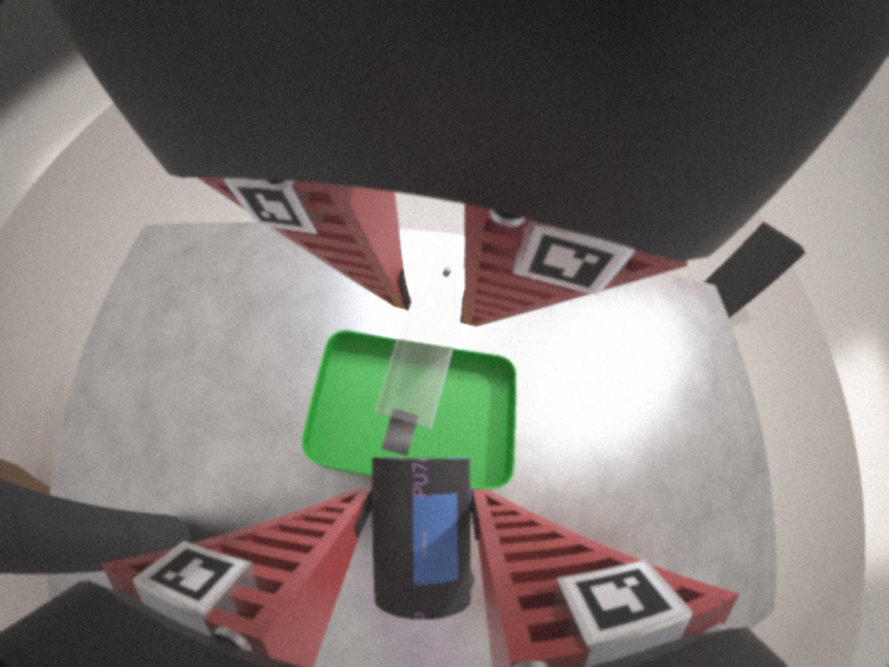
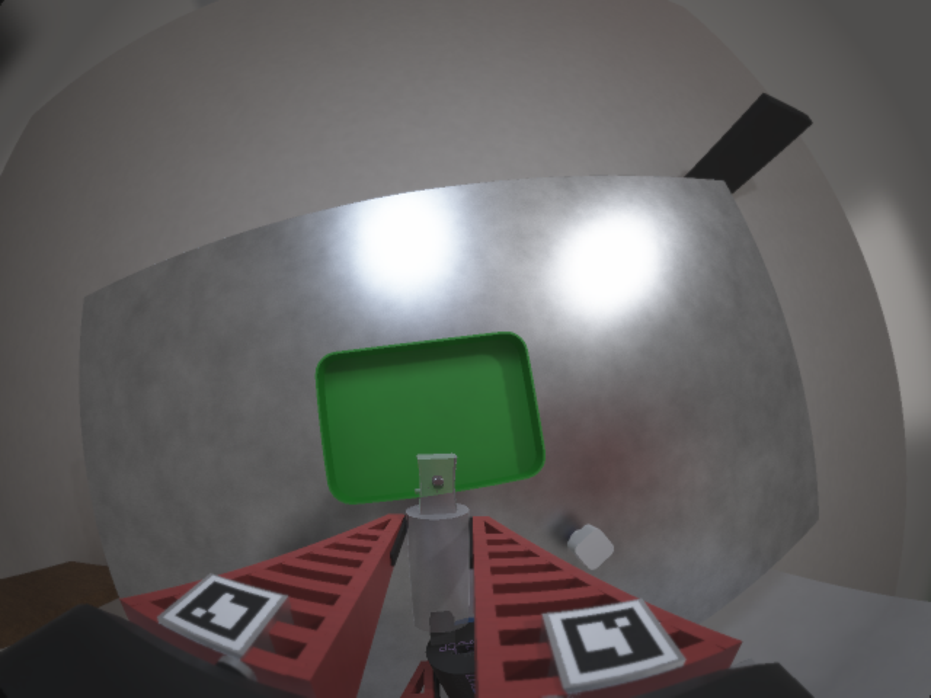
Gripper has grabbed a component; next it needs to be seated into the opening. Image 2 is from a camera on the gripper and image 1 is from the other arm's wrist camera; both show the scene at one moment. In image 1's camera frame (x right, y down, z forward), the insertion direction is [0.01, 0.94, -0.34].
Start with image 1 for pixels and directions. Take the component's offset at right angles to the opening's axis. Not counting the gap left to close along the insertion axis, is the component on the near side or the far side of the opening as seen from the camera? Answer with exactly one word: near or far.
far

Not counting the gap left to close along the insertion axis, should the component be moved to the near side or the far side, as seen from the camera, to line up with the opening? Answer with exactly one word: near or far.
near

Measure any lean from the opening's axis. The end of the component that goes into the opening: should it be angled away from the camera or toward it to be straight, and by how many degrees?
Toward the camera, 3°

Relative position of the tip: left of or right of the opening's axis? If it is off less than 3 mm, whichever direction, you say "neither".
Left

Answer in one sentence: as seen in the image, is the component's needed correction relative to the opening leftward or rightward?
Its needed correction is rightward.

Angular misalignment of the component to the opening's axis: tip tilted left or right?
Left

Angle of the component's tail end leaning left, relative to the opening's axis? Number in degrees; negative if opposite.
-15

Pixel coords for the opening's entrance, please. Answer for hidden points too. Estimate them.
[416, 458]

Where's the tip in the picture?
[394, 452]

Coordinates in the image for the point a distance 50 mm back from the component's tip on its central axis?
[434, 310]

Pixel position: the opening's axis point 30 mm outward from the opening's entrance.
[417, 364]

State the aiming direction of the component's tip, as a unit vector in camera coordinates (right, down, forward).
[-0.25, 0.91, -0.32]

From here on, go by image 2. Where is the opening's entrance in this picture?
[464, 648]

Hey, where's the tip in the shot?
[442, 641]

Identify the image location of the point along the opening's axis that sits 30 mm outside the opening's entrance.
[438, 587]

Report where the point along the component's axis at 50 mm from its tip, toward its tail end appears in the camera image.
[438, 526]

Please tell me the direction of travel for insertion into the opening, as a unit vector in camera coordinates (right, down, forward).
[0.26, 0.97, -0.04]

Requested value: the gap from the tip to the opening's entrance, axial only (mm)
1.8 mm

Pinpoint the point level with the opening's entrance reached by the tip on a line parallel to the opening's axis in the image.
[443, 644]

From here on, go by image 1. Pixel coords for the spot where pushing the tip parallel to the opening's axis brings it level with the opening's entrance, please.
[393, 457]

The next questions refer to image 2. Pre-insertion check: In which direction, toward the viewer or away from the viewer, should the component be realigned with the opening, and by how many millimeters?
Toward the viewer, 6.1 mm

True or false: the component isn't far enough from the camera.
False
